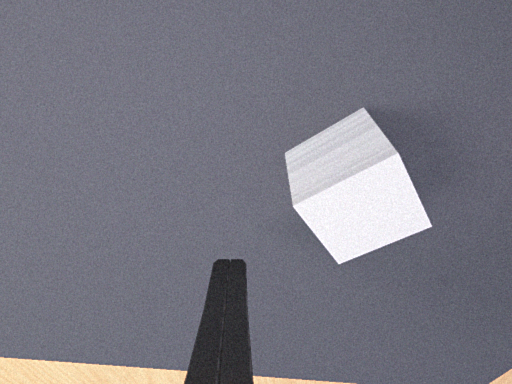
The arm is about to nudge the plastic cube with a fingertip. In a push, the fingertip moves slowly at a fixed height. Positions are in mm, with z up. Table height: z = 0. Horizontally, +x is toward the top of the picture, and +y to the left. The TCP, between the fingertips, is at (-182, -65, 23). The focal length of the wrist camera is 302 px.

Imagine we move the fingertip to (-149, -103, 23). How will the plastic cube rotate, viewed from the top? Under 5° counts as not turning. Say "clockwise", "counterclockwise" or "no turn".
clockwise

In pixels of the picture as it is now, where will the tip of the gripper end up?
(358, 184)

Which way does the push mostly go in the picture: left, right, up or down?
right

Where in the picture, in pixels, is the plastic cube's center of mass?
(351, 186)

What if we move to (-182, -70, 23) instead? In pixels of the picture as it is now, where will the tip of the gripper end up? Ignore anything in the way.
(243, 262)

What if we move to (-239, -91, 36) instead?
(295, 375)

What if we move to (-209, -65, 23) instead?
(233, 306)
